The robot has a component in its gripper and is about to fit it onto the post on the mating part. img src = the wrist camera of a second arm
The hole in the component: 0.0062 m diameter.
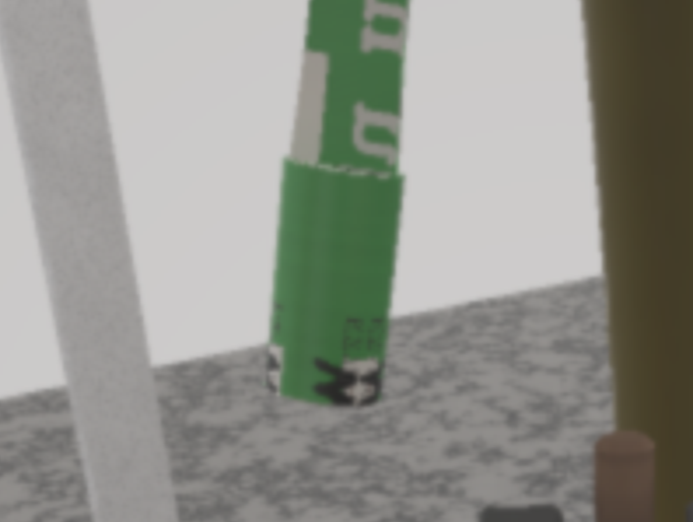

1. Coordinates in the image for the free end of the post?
[623, 436]

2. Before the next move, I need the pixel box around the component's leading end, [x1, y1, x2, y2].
[264, 378, 381, 409]

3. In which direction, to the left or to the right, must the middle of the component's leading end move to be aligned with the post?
right

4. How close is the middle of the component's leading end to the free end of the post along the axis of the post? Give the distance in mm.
2 mm

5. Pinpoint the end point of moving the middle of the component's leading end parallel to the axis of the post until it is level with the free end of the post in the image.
[325, 413]

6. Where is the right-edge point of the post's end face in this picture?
[645, 435]

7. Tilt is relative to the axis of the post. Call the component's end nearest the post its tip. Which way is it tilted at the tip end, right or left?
left

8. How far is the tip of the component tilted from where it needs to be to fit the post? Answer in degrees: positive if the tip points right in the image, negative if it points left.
-10.5°

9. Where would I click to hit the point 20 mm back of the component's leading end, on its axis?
[343, 183]

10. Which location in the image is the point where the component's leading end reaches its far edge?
[327, 380]

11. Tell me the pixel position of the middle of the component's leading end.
[323, 393]

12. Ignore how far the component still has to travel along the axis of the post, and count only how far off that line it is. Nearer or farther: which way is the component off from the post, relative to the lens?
Farther

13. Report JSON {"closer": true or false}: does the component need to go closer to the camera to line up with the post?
{"closer": true}
